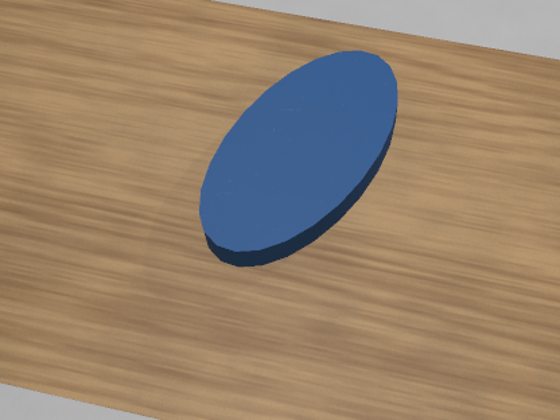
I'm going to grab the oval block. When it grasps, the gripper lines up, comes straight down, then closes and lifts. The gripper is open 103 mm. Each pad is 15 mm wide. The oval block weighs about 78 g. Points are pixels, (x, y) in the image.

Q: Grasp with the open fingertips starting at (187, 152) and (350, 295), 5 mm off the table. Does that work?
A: Yes
